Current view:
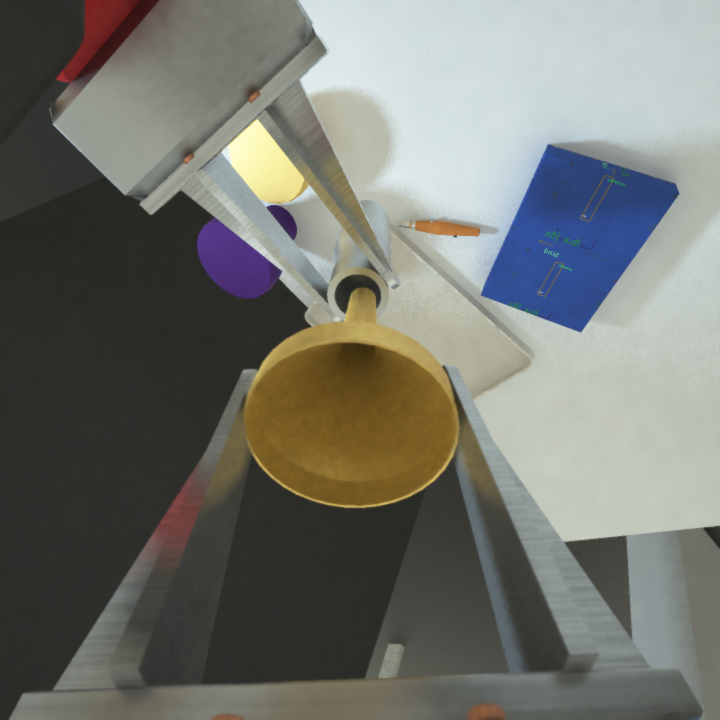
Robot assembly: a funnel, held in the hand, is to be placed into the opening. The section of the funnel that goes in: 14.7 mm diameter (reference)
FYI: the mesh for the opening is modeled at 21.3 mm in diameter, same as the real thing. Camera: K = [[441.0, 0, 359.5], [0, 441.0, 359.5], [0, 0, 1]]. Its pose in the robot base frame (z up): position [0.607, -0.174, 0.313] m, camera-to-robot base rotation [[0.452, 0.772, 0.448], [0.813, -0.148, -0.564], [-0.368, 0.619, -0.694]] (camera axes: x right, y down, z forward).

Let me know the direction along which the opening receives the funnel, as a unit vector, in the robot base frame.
[0.00, -0.37, -0.93]
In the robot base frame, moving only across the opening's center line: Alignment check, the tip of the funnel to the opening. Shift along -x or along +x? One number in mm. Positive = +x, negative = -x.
-1.9
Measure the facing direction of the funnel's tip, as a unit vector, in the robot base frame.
[0.00, -0.37, -0.93]
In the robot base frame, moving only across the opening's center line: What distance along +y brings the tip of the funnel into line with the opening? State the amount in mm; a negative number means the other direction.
-1.5
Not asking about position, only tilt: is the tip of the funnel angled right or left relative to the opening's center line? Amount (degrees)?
0°
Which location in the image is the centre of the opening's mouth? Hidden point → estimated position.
(357, 296)
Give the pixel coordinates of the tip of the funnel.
(362, 299)
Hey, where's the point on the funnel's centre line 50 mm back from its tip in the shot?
(357, 355)
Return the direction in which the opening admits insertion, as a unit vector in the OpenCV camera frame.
[0.04, -0.52, 0.85]
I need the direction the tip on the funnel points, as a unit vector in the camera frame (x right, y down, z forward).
[0.04, -0.52, 0.85]
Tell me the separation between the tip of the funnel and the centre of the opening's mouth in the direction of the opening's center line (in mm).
0.9 mm
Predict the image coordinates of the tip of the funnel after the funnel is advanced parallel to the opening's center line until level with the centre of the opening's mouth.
(362, 298)
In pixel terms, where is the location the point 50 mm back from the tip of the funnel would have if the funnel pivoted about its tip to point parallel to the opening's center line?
(358, 355)
